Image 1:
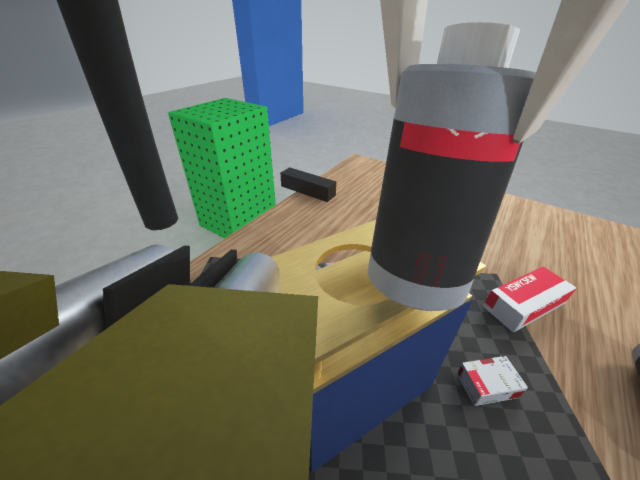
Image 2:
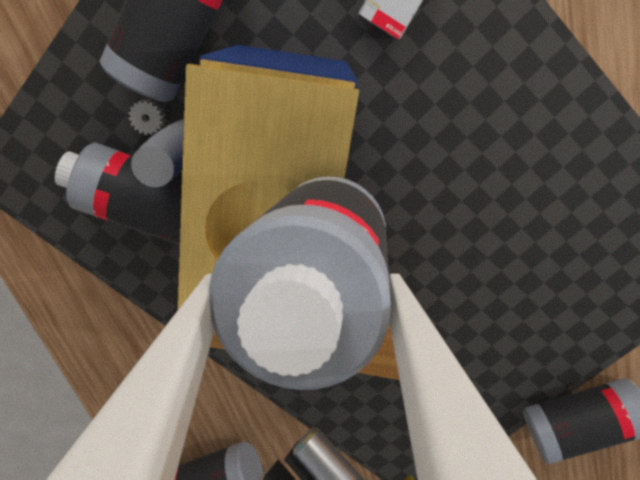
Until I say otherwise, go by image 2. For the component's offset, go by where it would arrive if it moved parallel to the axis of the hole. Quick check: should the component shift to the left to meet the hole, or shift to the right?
It should shift to the left.

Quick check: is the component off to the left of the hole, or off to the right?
It's off to the right.

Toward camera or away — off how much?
10.2 mm toward the camera.

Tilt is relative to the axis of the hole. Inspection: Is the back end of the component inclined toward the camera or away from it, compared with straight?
The back end is inclined 9° toward the camera.

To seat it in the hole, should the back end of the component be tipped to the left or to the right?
right

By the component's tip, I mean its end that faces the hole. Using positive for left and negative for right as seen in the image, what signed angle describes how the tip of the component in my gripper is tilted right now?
-8°
